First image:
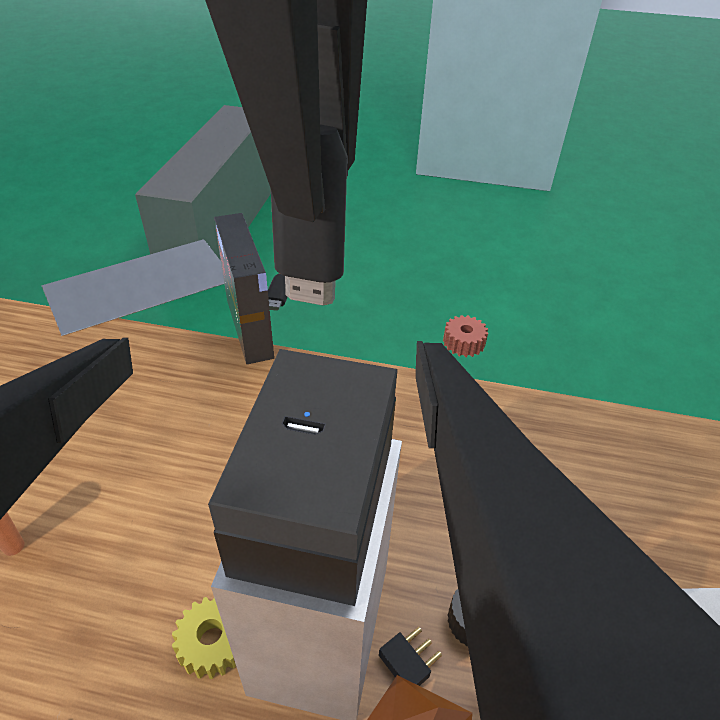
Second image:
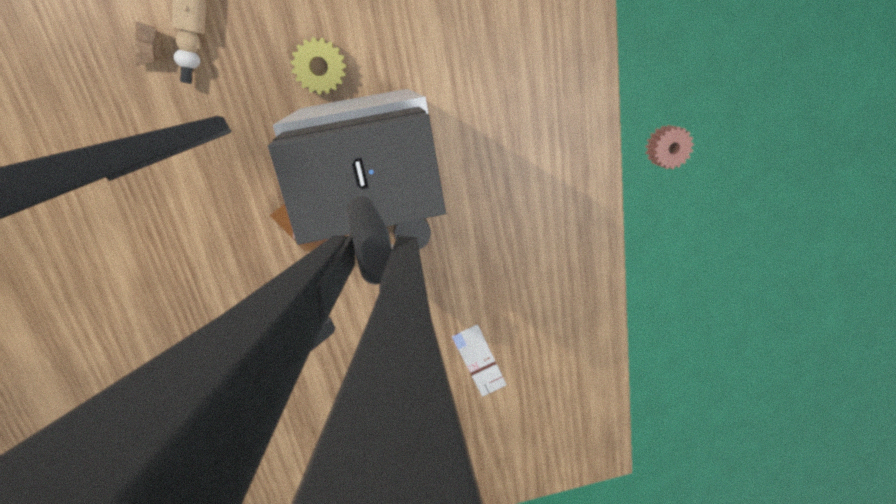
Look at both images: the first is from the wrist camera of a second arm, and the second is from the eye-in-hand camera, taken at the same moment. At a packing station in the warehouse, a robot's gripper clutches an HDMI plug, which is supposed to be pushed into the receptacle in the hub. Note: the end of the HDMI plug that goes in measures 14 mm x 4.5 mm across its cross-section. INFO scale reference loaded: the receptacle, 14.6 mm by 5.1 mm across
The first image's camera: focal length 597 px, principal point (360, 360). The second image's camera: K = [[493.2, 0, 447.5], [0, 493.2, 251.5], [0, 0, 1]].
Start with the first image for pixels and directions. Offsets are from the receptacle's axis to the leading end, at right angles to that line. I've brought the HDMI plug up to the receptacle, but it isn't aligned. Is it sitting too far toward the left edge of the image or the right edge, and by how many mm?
The right edge, 4.0 mm
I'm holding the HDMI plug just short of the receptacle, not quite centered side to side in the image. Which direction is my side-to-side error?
Rightward.
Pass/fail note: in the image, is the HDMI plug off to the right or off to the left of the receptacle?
Off to the right
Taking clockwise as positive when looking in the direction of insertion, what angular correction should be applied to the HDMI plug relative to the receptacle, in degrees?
-3°
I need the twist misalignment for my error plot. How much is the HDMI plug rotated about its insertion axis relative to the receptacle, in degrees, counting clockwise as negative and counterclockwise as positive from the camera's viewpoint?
-3°
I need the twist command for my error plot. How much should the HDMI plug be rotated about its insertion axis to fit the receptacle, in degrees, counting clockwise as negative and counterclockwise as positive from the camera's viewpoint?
3°
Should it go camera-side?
No.
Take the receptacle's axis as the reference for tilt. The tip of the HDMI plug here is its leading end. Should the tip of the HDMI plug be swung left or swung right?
It should be swung right.
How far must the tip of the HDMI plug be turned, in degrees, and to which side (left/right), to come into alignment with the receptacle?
2 degrees, right
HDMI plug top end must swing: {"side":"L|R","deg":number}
{"side":"L","deg":2}
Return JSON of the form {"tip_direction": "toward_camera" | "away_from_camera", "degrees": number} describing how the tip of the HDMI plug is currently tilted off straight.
{"tip_direction": "toward_camera", "degrees": 6}
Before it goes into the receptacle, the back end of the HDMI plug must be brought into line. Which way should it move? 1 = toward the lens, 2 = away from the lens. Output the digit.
1
